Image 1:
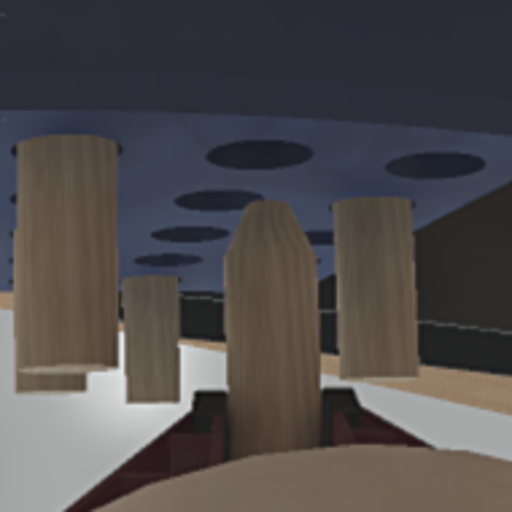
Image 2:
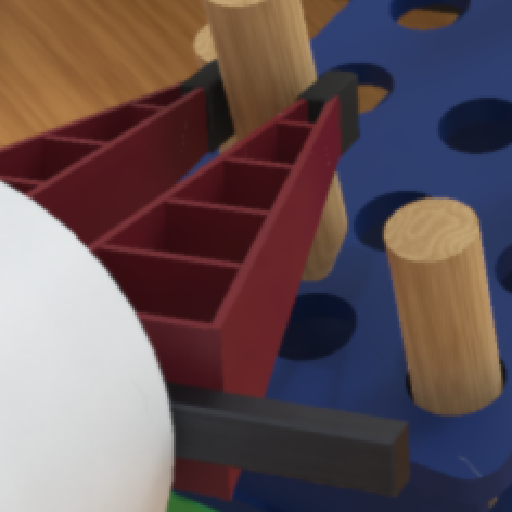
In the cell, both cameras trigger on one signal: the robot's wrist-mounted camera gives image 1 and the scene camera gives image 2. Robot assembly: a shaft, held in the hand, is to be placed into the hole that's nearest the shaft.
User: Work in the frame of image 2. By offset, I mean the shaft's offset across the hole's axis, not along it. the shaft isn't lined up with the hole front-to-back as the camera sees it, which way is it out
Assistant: back, away from the camera
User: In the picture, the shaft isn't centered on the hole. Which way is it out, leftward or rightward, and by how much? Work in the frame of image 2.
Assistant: Rightward, 3 mm
